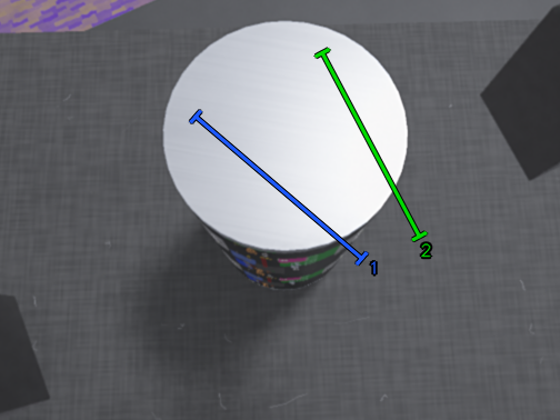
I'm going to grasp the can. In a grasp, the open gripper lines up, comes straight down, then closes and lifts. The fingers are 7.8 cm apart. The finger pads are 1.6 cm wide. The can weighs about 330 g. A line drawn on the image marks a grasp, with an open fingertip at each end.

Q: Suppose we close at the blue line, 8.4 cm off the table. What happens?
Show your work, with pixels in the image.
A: Open fingertips: (195, 116) and (361, 258)
Way in: clear.
The fingers overlap it by 3.8 cm from their tips.
Width at the pads: 6.5 cm
Once gripped, the pads press on it head-on.
Weight: about 330 g
Center of mass: (284, 195), 0.5 cm horizontally from the middle of where it's gripped
The pads can hold that.
Answer: It's held firmly, and lifts cleanly.
